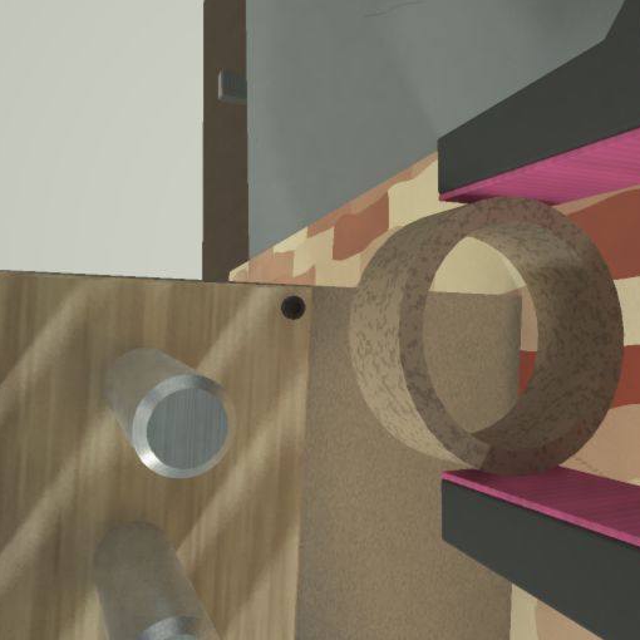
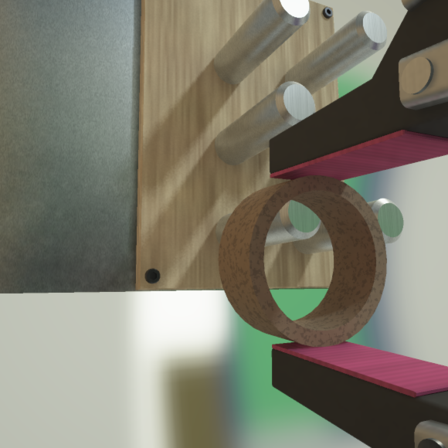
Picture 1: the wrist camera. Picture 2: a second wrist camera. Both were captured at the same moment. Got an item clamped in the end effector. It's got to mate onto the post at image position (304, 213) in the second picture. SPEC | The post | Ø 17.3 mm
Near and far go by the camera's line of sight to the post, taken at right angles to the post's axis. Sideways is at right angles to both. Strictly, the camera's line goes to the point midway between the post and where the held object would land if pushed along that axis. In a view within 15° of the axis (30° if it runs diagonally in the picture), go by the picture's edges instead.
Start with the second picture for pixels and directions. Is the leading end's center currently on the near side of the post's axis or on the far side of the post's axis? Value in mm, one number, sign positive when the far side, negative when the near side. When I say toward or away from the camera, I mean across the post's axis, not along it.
-34

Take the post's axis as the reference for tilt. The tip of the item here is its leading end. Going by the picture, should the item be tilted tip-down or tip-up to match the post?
tip-down
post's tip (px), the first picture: (188,428)
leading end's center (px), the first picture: (459,333)
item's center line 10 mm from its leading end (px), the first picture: (501,333)
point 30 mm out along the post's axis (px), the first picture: (235,474)
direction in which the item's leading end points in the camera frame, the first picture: [-0.43, 0.09, 0.90]
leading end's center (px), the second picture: (285,259)
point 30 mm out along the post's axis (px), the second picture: (370,195)
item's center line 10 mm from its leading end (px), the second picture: (312,259)
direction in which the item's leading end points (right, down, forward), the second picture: [-0.43, 0.09, 0.90]
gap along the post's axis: 33 mm
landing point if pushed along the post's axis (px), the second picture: (223,267)
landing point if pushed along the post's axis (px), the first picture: (361,321)
